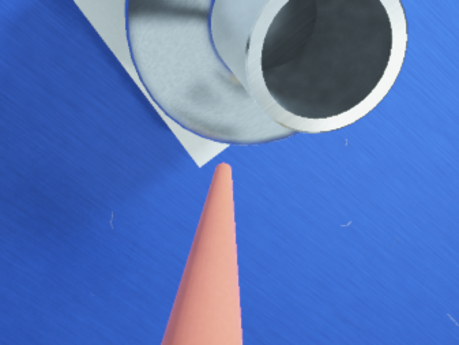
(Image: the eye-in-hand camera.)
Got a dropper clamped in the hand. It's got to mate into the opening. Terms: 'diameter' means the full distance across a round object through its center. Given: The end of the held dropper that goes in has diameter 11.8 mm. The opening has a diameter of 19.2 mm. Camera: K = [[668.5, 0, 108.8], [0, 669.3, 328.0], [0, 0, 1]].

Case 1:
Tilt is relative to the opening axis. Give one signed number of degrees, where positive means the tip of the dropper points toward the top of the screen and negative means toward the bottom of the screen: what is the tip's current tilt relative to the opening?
20

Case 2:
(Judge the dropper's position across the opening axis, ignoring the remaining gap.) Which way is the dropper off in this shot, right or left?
It's off to the left.

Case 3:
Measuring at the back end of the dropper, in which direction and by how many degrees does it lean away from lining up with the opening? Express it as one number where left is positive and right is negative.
+9°

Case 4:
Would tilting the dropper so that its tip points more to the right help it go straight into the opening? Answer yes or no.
no

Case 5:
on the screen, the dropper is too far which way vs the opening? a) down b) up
a

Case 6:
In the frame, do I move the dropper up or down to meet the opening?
up
